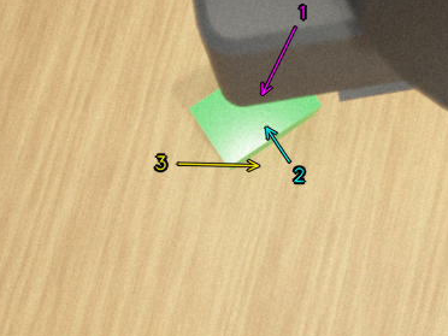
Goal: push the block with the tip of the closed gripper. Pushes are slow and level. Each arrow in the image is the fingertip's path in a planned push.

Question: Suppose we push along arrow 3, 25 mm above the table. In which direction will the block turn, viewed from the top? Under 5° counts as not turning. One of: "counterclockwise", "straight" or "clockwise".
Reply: counterclockwise
